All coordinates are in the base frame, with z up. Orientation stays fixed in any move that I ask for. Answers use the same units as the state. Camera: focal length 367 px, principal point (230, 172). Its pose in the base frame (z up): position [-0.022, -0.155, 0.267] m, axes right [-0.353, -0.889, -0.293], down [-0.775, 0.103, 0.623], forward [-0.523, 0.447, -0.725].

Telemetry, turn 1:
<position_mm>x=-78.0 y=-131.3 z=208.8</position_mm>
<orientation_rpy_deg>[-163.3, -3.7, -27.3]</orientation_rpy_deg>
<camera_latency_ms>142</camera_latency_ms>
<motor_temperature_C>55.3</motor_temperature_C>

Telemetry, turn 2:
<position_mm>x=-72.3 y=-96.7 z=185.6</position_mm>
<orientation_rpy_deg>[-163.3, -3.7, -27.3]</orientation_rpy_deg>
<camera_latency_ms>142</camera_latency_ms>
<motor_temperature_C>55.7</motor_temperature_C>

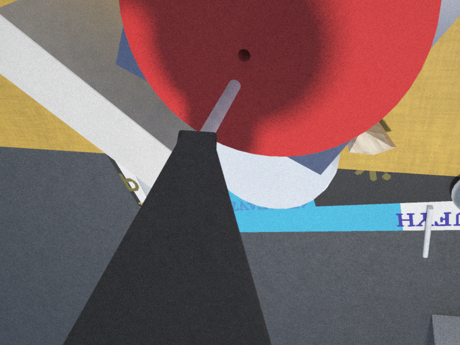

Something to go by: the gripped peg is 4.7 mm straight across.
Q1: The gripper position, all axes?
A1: x=-72.3 y=-96.7 z=185.6
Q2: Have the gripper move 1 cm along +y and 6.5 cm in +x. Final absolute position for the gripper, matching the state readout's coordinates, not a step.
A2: x=-7.3 y=-86.7 z=185.6
